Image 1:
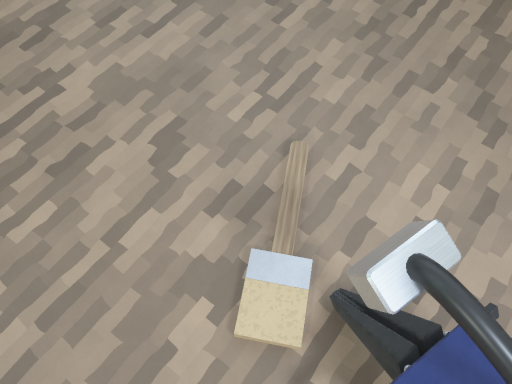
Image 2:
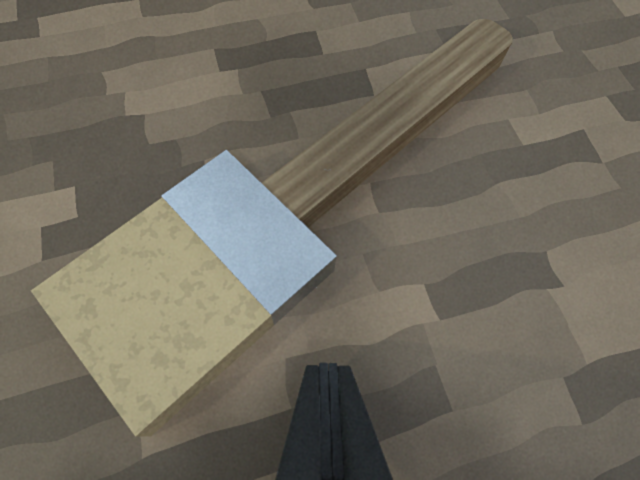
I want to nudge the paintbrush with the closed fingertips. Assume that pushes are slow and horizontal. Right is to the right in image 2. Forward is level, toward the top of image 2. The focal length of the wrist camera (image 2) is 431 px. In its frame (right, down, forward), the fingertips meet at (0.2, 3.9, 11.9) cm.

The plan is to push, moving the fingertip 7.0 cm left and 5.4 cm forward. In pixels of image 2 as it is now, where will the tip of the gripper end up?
(108, 206)

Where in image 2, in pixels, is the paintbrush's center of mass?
(283, 207)

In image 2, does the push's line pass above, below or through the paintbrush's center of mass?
Below it

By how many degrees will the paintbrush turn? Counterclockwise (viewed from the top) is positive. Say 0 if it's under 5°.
-34
